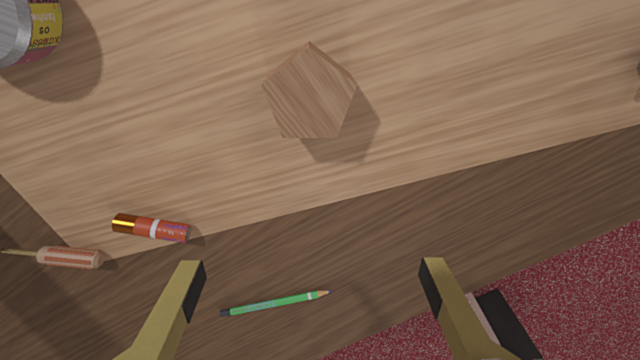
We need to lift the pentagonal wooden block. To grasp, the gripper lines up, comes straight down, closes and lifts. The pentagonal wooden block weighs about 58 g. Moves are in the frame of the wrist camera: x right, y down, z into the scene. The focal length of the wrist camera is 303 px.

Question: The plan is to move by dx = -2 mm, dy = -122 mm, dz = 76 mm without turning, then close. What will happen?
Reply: It slips out as the fingers close.

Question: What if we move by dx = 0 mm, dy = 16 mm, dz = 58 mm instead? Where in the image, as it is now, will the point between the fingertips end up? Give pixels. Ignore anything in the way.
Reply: (315, 267)

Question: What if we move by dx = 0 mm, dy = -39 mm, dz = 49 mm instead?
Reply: (315, 180)

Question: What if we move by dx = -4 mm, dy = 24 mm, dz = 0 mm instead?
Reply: (304, 321)
